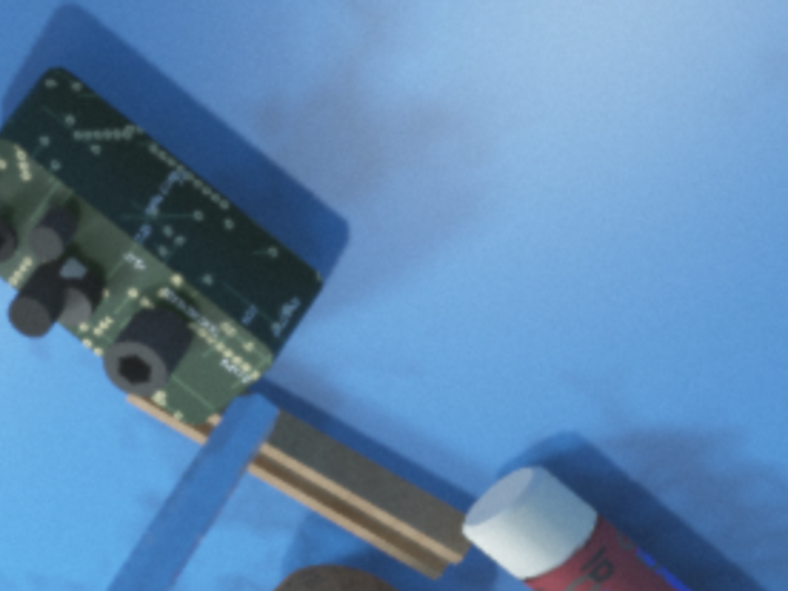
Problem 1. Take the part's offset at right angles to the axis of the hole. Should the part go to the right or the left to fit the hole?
It should go to the left.
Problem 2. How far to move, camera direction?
39.1 mm away from the camera.
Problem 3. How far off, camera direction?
39.1 mm too close to the camera.
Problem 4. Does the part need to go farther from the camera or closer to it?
Farther from the camera, by 39.1 mm.
